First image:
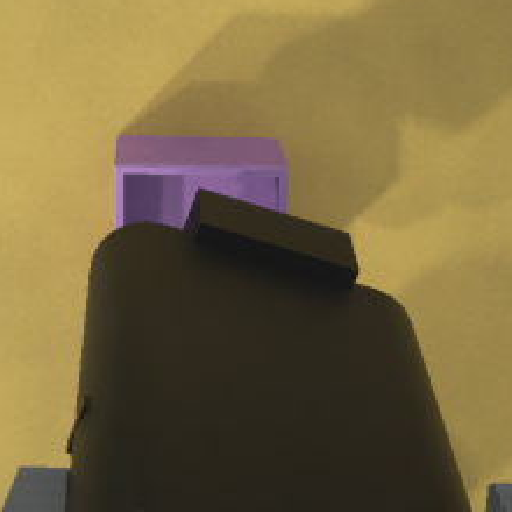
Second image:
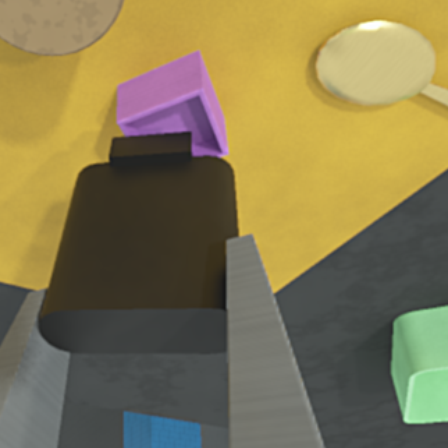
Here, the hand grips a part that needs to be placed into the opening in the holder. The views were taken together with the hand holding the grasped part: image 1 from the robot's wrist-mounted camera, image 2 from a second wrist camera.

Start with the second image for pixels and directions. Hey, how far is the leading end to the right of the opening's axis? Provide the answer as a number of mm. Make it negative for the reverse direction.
-7
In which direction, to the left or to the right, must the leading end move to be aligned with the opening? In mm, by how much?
Right, 7 mm
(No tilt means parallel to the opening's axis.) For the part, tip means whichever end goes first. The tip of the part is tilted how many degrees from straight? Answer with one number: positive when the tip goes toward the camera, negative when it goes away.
-11°
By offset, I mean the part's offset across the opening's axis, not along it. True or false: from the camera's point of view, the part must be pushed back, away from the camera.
False
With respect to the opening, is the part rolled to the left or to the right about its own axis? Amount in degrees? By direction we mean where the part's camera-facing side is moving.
Right, 17°
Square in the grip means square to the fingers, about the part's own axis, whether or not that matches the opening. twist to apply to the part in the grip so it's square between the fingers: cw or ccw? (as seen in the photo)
ccw
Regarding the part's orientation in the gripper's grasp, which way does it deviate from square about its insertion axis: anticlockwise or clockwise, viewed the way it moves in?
Clockwise
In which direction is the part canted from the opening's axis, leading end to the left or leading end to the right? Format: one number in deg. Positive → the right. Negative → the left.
+4
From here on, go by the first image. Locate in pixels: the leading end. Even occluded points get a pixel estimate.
x=247, y=272
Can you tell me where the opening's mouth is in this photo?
x=200, y=250
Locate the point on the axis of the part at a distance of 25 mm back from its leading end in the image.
x=258, y=366
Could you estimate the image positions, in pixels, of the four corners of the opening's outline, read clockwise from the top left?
x=123, y=173, x=279, y=176, x=276, y=327, x=121, y=323
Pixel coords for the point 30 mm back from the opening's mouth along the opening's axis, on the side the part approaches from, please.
x=207, y=321
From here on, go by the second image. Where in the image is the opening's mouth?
x=174, y=139
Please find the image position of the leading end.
x=154, y=166
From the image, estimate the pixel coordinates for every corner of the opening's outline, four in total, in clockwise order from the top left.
x=123, y=124, x=199, y=94, x=223, y=153, x=153, y=176
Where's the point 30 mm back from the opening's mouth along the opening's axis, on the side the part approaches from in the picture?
x=177, y=206
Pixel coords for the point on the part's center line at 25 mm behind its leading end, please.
x=150, y=213
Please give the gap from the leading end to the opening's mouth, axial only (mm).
9 mm
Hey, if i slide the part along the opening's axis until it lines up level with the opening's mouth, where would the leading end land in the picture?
x=154, y=146
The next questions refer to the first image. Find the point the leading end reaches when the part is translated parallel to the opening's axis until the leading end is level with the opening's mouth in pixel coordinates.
x=243, y=252
